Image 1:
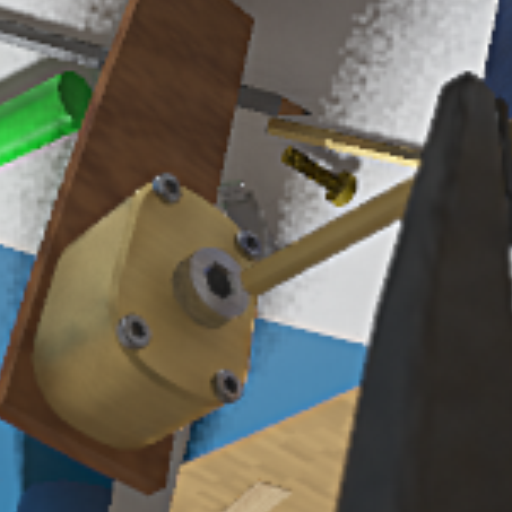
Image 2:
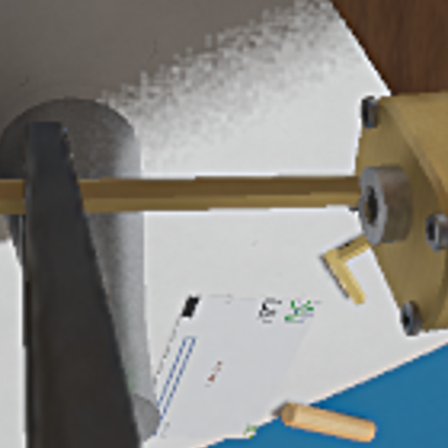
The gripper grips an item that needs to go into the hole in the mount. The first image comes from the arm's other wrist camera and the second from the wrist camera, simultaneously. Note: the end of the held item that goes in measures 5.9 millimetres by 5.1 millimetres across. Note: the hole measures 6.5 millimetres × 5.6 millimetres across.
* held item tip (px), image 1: x=249, y=283
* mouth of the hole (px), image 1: x=220, y=281
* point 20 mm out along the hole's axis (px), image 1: x=298, y=231
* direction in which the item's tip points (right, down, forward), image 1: [-0.81, 0.48, 0.35]
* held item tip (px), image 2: x=356, y=189
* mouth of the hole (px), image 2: x=370, y=205
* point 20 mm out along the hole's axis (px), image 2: x=261, y=216
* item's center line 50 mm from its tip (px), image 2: x=64, y=196
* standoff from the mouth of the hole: 3 mm
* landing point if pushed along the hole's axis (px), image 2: x=373, y=188
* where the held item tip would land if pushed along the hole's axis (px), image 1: x=237, y=291

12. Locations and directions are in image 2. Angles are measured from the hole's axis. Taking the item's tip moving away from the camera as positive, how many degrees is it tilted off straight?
2°

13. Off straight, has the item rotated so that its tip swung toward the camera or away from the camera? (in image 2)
Away from the camera

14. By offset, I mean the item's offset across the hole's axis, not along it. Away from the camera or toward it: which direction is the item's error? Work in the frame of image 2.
Toward the camera.

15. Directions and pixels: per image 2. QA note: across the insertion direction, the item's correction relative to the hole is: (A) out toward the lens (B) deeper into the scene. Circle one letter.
B

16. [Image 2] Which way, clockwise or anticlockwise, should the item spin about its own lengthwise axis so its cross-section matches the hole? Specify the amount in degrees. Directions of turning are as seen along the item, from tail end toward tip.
anticlockwise, 1°

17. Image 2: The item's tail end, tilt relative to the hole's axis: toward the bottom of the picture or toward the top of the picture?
up

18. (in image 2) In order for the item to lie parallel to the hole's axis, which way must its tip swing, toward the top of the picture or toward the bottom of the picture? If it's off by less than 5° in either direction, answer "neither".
neither

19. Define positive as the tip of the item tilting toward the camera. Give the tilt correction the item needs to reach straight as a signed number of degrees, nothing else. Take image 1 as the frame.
-3

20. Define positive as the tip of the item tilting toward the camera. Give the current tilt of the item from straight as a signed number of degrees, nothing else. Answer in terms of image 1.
3

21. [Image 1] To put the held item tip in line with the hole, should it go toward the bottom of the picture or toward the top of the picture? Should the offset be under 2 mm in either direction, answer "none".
up

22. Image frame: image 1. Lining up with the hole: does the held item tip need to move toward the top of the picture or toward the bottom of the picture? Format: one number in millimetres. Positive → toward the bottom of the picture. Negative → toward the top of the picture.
-3

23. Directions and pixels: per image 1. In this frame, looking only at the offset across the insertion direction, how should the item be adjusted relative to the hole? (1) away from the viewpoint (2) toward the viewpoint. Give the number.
2
